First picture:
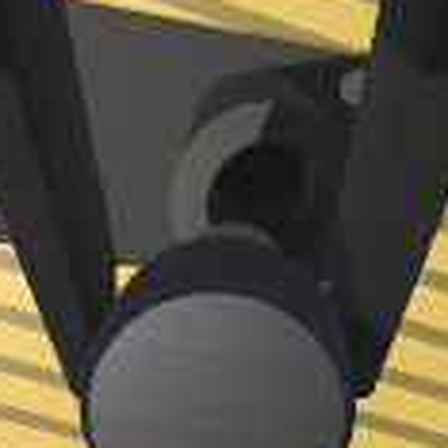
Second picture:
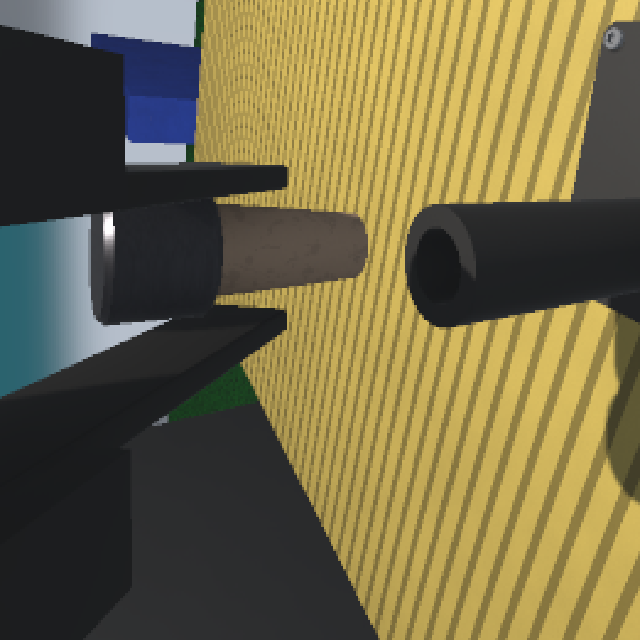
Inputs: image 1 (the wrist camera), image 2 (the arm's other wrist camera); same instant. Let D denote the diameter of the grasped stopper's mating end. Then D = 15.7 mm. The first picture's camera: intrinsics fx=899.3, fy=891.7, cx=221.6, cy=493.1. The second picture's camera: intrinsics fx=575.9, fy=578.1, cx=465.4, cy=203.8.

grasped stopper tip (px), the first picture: (232, 277)
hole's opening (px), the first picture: (268, 206)
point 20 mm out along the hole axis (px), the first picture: (275, 239)
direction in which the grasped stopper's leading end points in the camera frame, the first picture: [0.04, -0.47, 0.88]
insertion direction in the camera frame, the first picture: [0.00, -0.47, 0.88]
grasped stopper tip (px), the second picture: (352, 245)
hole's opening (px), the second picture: (437, 266)
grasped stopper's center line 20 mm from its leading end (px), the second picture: (251, 248)
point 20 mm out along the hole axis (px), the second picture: (351, 275)
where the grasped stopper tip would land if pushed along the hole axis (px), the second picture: (424, 239)
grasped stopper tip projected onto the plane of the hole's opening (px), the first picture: (231, 244)
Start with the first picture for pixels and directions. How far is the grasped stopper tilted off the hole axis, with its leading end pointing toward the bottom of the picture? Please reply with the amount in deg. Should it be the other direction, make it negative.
0.2
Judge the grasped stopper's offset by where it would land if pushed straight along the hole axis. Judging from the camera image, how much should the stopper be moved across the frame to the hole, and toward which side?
4.9 mm toward the right
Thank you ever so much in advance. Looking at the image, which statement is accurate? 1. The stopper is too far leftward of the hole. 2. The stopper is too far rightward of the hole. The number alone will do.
1
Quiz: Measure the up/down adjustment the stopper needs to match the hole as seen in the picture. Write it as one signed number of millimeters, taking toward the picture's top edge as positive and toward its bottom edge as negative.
+5.1 mm
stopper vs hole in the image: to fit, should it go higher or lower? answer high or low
high
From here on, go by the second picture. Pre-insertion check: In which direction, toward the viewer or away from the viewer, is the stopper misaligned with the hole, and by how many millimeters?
Away from the viewer, 4.0 mm
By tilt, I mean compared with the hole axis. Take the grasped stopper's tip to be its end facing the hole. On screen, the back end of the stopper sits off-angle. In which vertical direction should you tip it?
Down
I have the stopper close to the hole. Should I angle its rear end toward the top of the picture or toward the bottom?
Bottom
